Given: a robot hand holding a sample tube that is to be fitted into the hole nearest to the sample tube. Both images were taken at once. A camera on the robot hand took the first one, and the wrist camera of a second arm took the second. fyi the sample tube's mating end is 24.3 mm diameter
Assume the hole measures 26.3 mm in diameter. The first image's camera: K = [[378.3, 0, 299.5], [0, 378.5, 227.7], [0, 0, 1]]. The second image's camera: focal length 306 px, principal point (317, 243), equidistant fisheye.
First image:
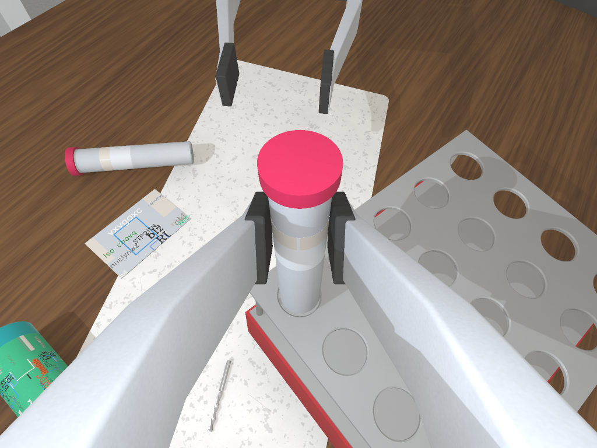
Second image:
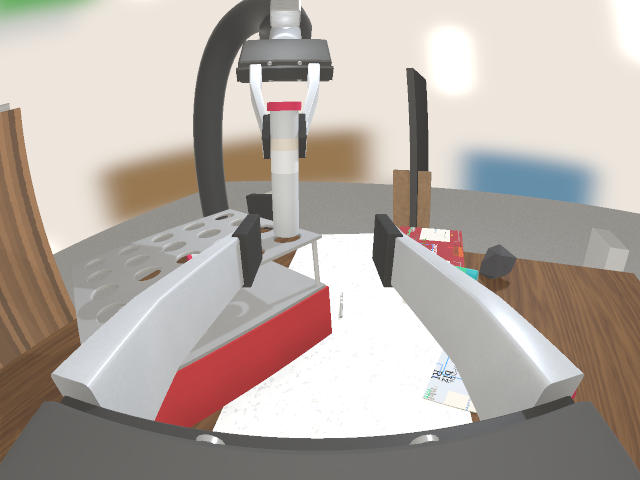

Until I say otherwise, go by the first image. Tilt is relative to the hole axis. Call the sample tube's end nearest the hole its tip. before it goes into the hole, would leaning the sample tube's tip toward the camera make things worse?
yes
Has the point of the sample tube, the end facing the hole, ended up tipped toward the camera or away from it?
Toward the camera
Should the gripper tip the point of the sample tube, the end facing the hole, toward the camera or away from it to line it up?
Away from it
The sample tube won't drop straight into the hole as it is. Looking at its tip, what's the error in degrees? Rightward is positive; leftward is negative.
+5.6°
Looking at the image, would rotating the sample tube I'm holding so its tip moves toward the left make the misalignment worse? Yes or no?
No
